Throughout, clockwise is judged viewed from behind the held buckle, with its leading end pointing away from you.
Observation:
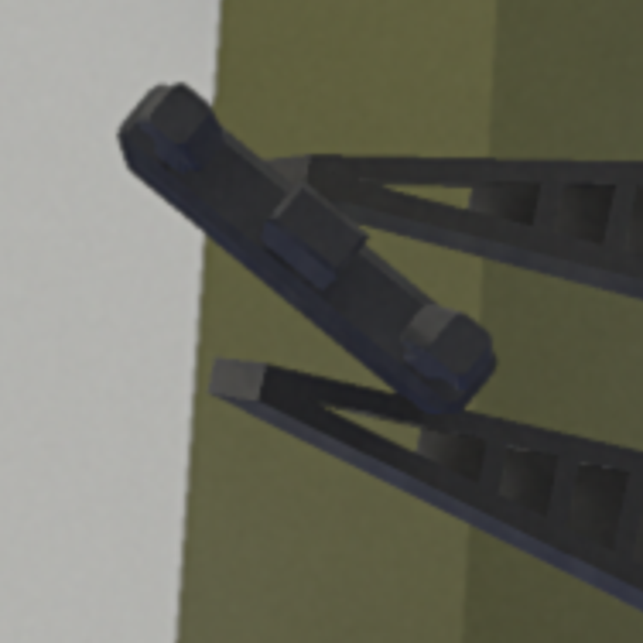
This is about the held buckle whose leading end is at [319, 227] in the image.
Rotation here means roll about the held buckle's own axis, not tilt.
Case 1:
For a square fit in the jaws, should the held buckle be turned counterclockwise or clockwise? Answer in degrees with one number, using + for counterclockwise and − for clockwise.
-28
